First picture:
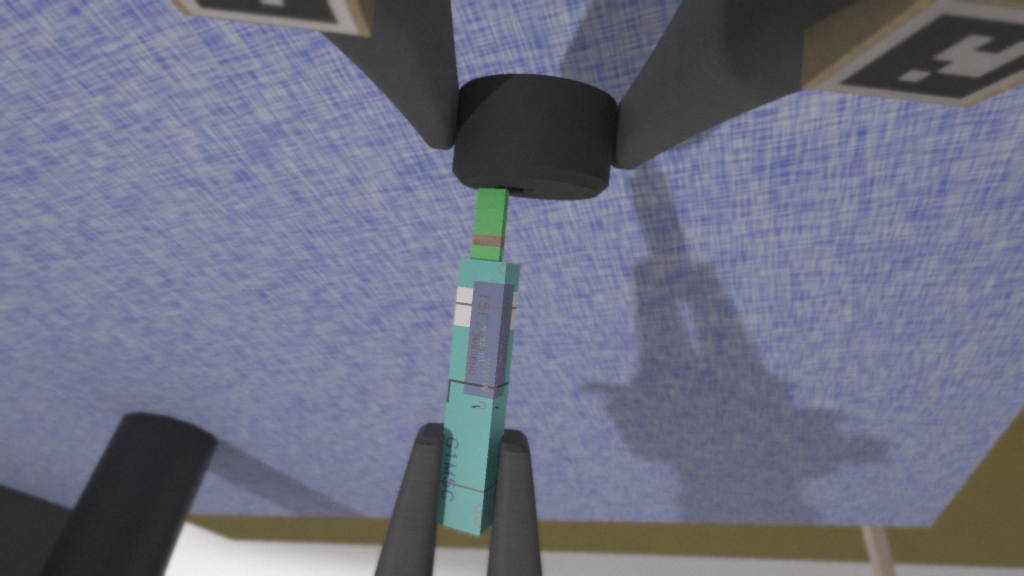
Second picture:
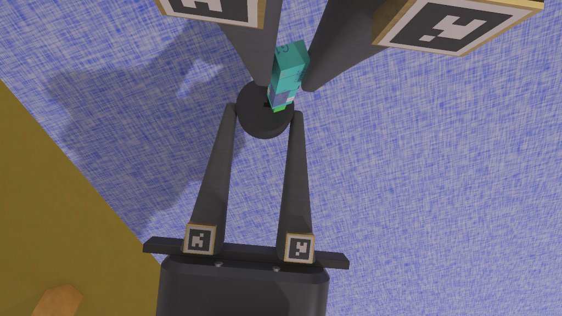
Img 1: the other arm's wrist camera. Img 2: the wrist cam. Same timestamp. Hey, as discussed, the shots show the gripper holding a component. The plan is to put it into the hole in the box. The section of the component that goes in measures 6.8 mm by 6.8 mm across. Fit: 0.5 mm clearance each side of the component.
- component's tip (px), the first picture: [497, 191]
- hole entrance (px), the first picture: [515, 190]
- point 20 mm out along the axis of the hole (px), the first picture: [507, 276]
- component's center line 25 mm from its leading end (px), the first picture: [487, 301]
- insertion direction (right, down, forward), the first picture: [0.10, -0.99, -0.03]
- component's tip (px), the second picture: [277, 105]
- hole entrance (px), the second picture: [270, 101]
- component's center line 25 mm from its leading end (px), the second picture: [280, 94]
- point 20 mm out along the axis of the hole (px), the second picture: [272, 91]
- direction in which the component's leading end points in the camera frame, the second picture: [-0.08, 0.07, 0.99]
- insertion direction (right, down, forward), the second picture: [-0.08, 0.07, 0.99]
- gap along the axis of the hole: 1 mm
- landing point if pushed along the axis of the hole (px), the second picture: [277, 106]
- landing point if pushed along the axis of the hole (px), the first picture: [498, 186]

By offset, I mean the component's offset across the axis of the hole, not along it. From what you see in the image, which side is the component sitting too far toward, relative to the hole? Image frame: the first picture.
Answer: The left

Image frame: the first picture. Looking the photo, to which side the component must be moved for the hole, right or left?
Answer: Right

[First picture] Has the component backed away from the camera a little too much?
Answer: No

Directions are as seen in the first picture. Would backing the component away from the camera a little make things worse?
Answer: No

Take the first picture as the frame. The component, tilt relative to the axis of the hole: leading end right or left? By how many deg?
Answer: 0°

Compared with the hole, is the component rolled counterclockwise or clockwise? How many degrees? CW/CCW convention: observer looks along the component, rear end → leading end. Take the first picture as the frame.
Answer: 25° counterclockwise
